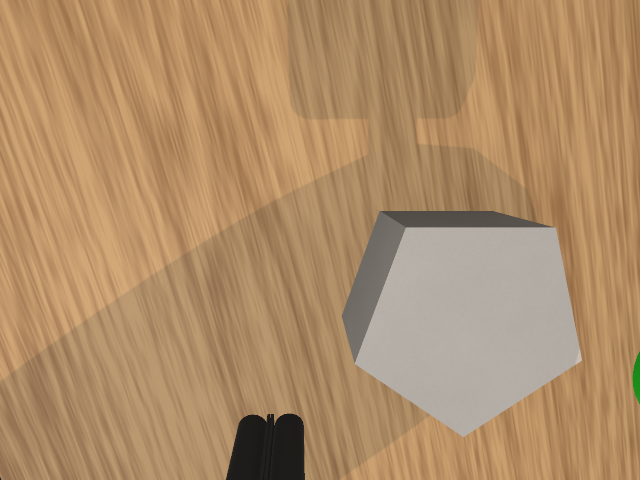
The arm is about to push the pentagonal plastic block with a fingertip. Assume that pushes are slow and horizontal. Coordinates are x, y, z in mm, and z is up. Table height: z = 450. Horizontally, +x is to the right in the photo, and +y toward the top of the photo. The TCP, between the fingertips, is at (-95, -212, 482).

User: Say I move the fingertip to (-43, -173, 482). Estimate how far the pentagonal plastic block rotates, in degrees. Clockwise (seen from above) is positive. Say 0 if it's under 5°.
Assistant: 13
